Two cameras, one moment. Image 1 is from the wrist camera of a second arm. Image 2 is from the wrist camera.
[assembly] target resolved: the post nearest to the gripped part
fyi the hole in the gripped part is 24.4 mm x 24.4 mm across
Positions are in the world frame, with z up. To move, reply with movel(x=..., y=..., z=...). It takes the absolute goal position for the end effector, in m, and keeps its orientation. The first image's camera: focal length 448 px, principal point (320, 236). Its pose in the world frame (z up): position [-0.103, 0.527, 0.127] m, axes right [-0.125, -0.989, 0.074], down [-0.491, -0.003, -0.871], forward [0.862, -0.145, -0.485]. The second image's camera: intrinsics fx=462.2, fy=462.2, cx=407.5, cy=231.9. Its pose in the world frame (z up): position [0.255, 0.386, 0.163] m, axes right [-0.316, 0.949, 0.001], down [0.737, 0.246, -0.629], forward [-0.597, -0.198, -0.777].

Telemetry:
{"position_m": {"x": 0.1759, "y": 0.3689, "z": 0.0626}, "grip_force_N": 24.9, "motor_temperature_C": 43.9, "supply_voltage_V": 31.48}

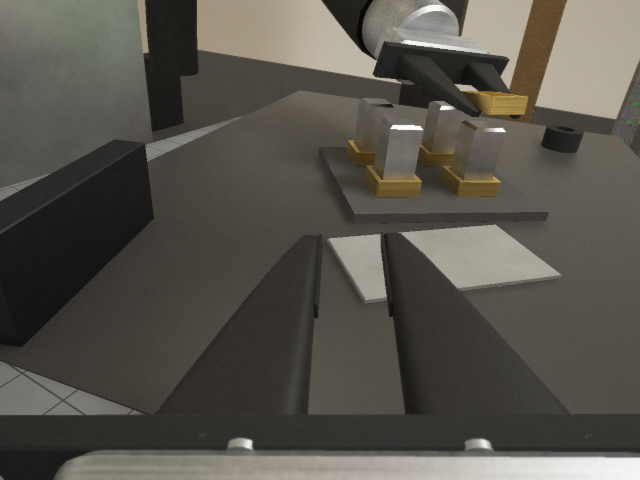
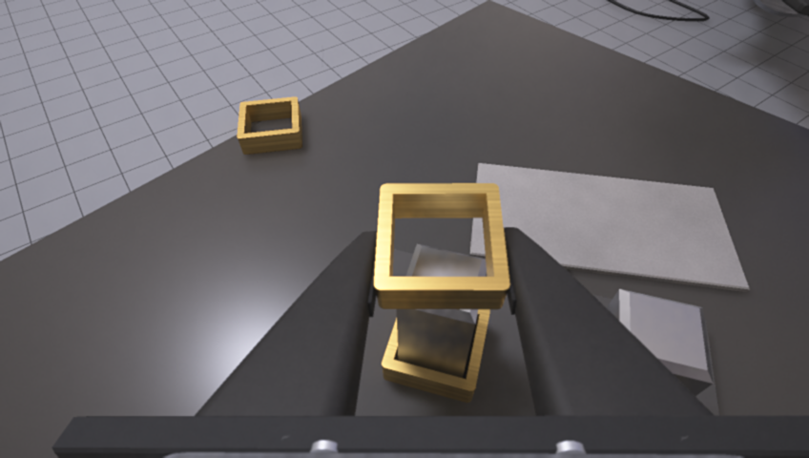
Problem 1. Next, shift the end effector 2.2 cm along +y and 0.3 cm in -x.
movel(x=0.1729, y=0.3909, z=0.0626)
